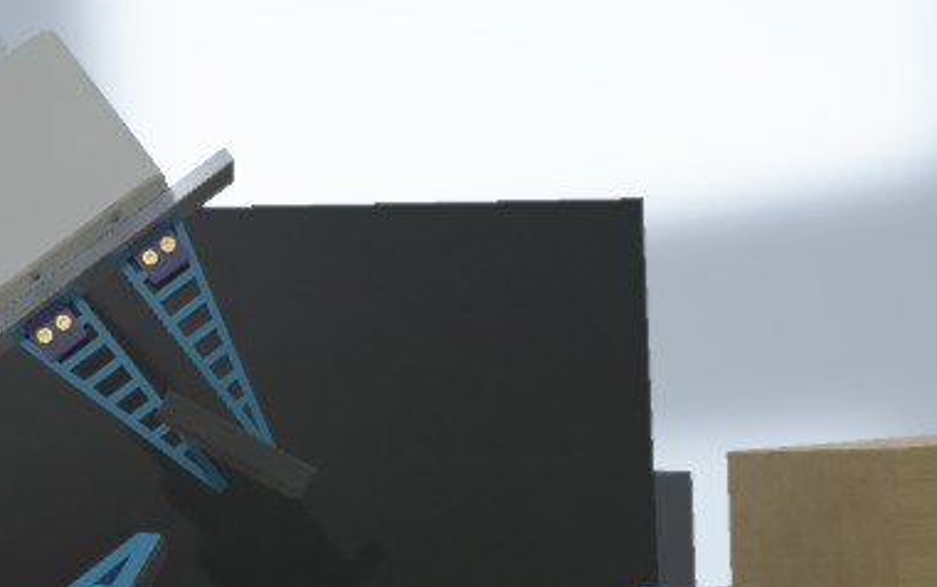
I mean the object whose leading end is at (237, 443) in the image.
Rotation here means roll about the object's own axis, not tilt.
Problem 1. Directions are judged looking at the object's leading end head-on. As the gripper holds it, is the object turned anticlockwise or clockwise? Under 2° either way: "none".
anticlockwise
